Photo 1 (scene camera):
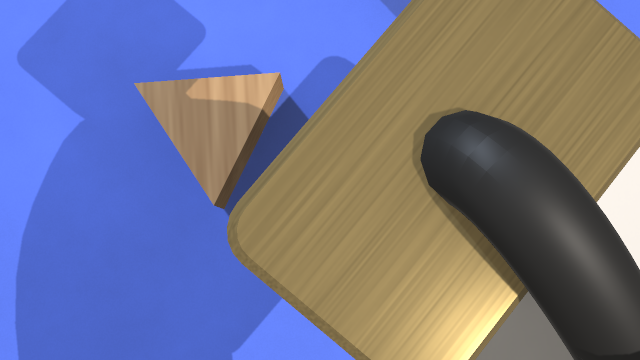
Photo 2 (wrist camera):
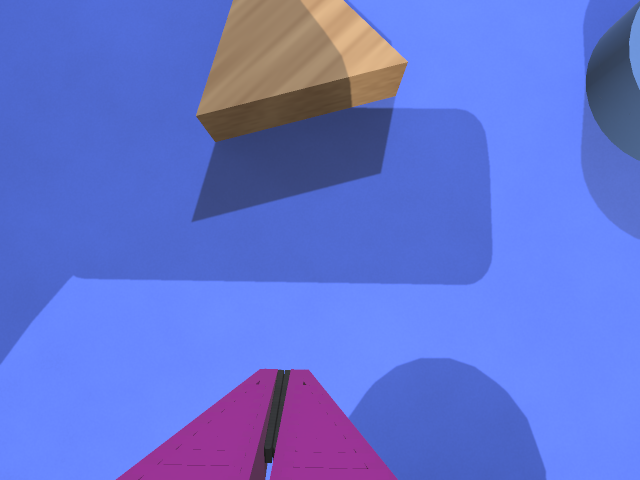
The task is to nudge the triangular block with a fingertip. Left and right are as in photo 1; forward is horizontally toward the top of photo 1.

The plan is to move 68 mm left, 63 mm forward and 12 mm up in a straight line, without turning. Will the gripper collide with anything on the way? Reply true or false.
false
